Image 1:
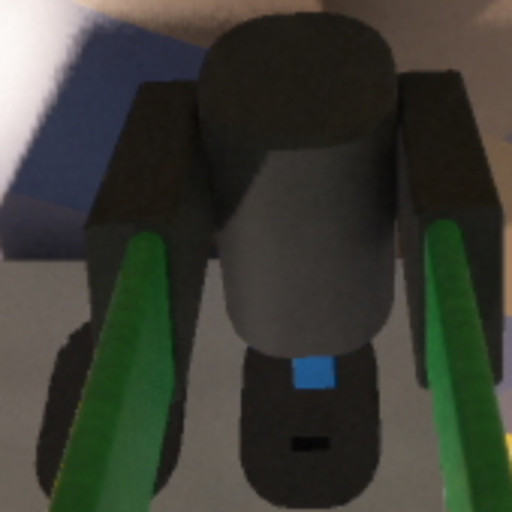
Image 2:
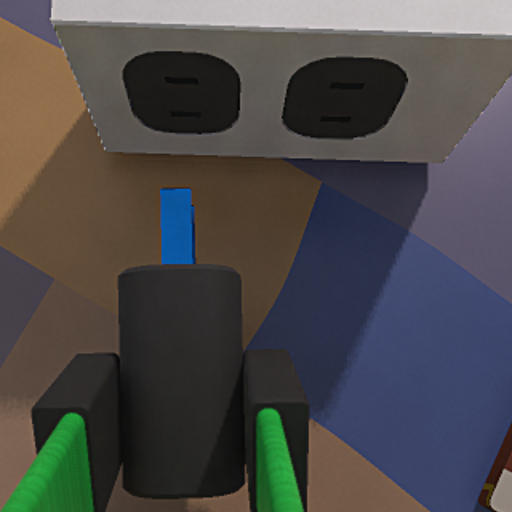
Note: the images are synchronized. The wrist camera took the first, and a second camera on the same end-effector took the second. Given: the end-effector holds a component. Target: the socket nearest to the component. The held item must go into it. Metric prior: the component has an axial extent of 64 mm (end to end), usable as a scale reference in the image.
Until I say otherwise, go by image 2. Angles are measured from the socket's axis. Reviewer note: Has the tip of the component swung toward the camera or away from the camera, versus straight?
The tip has swung 6.7° toward the camera.

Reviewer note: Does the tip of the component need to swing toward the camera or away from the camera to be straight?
The tip needs to swing 6.7° away from the camera.

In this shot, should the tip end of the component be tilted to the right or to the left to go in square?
It should be tilted to the right.

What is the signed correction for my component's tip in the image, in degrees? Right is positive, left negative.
4.1°
